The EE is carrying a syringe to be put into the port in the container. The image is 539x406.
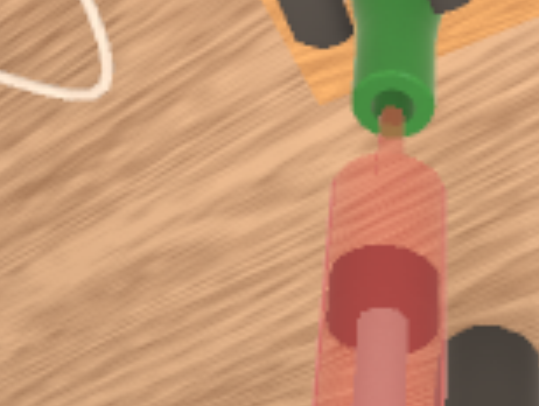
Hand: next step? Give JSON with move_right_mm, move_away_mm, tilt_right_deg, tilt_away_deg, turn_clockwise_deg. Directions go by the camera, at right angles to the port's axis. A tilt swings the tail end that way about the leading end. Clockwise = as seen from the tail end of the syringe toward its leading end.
{"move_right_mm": 0.0, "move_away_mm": 0.0, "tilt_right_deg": 0, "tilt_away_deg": 0, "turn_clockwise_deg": 0}
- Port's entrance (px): (392, 107)
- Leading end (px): (392, 116)
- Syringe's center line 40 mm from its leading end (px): (380, 366)
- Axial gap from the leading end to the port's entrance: 2 mm
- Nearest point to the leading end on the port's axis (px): (392, 116)
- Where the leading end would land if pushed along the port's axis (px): (392, 107)
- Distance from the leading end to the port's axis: 0 mm
